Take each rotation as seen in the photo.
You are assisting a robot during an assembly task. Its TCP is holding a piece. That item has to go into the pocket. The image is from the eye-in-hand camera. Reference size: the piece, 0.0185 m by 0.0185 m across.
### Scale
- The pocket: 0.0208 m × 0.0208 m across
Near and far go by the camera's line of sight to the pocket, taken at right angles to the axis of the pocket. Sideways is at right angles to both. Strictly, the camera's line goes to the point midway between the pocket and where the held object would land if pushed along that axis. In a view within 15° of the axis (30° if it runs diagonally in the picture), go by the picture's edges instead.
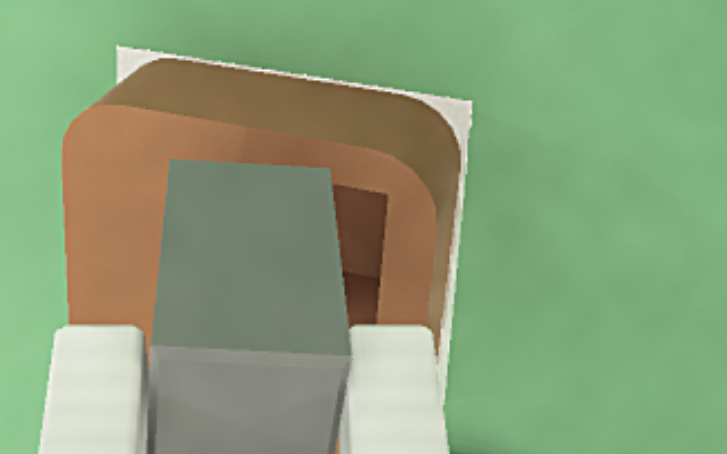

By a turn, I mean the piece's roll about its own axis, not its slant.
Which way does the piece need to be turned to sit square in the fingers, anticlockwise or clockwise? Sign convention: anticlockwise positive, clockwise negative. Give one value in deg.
+4
